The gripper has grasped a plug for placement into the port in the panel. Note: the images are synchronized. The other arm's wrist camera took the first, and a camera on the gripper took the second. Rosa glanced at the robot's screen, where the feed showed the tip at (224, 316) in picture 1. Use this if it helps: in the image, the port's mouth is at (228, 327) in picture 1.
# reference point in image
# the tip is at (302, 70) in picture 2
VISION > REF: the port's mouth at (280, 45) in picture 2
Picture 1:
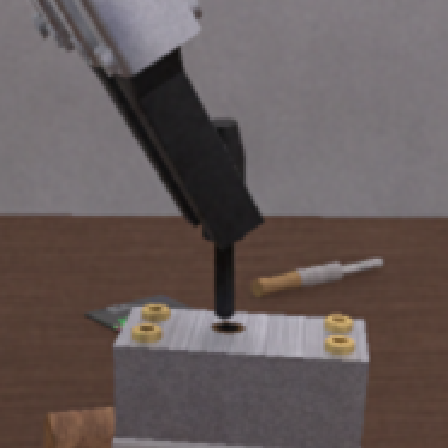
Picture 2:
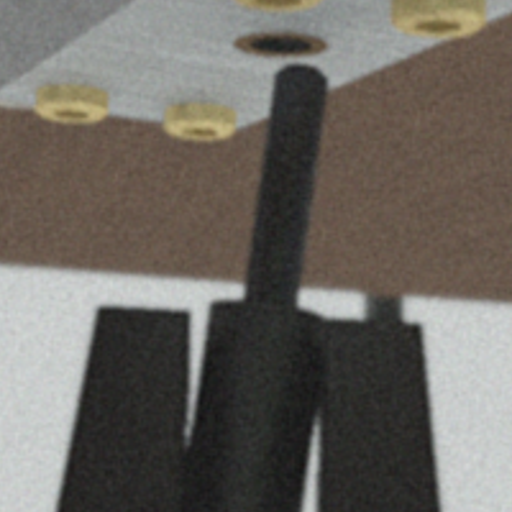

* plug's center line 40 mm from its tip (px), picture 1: (223, 123)
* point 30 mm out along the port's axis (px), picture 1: (233, 181)
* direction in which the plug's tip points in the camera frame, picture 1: [-0.01, 0.87, 0.50]
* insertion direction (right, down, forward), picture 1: [-0.04, 0.92, 0.39]
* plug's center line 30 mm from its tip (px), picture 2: (244, 482)
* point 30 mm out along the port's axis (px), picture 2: (263, 461)
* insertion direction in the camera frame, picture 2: [0.06, -0.99, 0.15]
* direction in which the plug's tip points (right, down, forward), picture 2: [0.16, -0.96, 0.21]
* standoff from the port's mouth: 1.9 mm
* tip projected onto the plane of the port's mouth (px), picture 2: (303, 45)
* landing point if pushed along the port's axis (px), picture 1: (224, 324)
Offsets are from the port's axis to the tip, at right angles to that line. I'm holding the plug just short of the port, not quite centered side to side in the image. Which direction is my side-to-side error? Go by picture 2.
Rightward.
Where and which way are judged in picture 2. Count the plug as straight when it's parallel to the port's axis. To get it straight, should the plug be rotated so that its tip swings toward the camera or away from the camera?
Toward the camera
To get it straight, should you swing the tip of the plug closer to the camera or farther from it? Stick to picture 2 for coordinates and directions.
closer
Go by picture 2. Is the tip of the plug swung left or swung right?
It's swung right.
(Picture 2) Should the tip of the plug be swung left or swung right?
It should be swung left.
